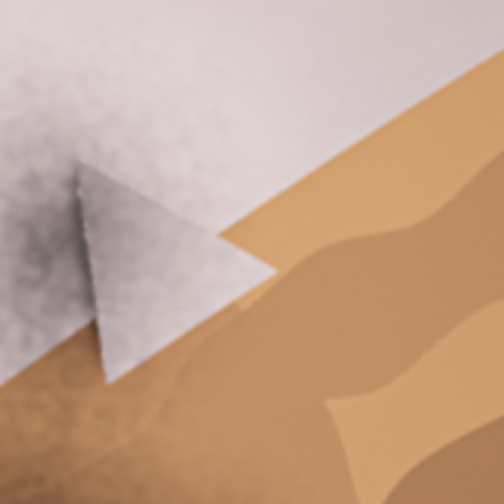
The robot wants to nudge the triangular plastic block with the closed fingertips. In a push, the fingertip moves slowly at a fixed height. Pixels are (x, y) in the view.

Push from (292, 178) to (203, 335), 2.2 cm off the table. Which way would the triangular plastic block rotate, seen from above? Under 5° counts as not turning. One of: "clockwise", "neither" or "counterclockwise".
clockwise
